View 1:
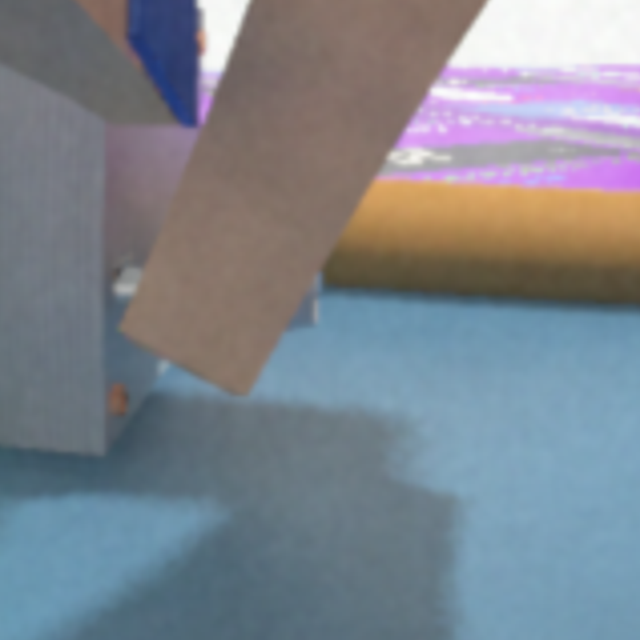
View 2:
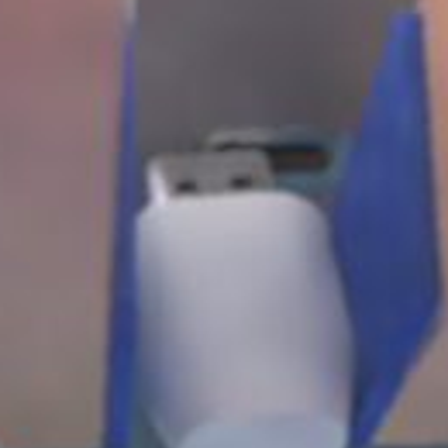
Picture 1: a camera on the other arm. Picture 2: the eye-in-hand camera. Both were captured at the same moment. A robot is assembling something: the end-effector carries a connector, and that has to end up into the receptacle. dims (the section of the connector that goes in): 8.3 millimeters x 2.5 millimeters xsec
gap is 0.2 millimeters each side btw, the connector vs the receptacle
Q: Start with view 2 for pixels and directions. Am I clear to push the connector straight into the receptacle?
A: No. Swing the connector's tail end 3° left, pivoting on its leading end. Roll it 4° clockwise, as seen from its tail end. Shift the connector 4 mm right and 1 mm away from the camera. Then guide it straight in.
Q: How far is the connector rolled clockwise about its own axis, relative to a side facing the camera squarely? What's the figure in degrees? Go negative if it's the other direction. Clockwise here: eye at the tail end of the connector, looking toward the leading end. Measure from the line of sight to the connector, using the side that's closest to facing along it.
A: +10
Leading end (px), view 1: (117, 285)
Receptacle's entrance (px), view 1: (123, 275)
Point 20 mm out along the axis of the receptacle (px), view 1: (281, 284)
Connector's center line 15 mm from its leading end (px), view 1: (240, 291)
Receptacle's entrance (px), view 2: (271, 157)
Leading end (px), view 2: (205, 163)
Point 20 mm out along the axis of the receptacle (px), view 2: (304, 384)
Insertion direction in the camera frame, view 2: [-0.05, -0.75, 0.66]
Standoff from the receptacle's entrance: 0 mm
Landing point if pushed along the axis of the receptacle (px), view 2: (205, 159)
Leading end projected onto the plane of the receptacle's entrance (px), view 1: (115, 284)
